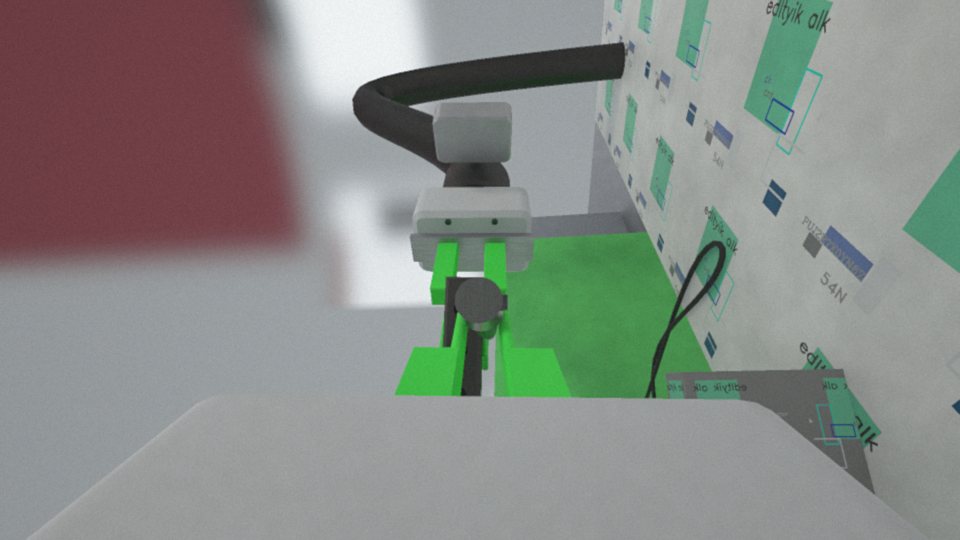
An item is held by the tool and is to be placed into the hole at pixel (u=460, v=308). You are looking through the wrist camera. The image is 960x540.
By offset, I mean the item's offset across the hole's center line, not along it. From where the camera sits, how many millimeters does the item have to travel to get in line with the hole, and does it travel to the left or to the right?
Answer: 14 mm, to the left
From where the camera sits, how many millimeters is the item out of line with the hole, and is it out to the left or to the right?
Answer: 14 mm, to the right
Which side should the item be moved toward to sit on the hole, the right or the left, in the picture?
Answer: left
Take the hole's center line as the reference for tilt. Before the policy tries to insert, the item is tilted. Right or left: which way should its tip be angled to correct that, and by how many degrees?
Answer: Left, 2 degrees
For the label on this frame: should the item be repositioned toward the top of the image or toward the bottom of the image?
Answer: Top
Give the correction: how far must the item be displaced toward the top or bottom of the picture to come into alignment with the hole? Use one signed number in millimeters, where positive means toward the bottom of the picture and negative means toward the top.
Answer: -13 mm
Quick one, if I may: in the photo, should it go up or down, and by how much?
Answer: Up, 13 mm
